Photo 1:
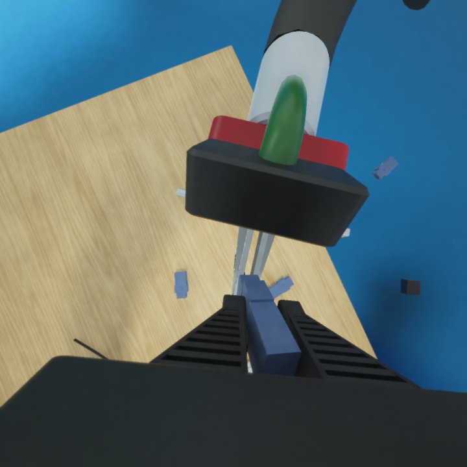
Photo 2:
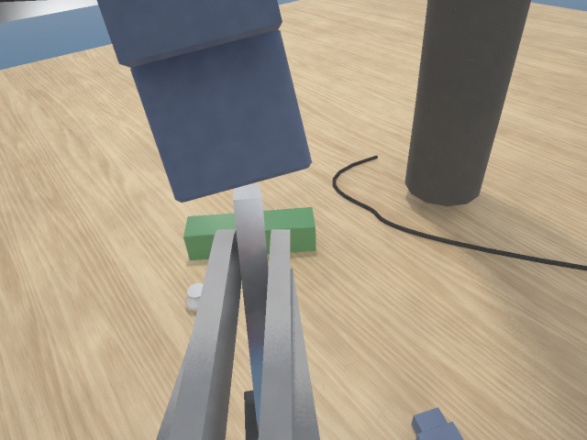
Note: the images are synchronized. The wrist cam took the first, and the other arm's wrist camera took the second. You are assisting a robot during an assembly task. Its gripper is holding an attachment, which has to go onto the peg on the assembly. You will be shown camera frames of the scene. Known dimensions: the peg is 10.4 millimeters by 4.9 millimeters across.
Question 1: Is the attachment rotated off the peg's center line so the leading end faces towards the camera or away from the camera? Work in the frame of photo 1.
Towards

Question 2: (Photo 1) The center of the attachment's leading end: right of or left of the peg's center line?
Right

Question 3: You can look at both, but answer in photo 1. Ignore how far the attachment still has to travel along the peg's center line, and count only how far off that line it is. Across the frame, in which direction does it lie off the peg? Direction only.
right

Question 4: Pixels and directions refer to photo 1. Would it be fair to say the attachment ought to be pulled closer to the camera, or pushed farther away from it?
pushed

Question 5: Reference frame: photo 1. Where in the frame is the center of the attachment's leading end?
(246, 287)

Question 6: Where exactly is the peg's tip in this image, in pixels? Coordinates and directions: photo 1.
(239, 324)

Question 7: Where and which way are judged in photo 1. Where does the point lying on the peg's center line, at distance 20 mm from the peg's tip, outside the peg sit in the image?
(239, 351)

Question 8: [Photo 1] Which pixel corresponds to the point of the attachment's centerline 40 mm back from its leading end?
(273, 358)

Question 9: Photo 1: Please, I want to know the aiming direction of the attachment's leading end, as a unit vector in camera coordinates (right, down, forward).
[-0.15, -0.36, 0.92]

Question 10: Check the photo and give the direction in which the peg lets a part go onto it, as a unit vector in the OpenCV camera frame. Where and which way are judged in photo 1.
[0.03, -0.31, 0.95]

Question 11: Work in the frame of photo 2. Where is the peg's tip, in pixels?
(246, 191)

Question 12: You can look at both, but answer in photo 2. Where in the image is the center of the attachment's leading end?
(244, 169)

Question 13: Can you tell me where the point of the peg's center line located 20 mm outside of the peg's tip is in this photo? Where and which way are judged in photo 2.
(235, 72)

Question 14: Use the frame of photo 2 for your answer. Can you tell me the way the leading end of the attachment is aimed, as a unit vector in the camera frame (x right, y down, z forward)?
[0.25, 0.93, 0.28]

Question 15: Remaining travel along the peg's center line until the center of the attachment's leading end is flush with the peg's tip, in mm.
10.8 mm

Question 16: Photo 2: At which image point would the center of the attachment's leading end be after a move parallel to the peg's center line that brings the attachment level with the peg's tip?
(254, 278)

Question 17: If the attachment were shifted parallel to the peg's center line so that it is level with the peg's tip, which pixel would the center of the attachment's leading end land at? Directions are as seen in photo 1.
(245, 276)

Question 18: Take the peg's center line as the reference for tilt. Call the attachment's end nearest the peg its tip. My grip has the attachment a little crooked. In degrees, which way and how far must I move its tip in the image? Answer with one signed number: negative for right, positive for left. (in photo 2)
11°

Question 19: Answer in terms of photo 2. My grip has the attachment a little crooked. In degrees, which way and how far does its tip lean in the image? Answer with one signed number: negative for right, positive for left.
-11°
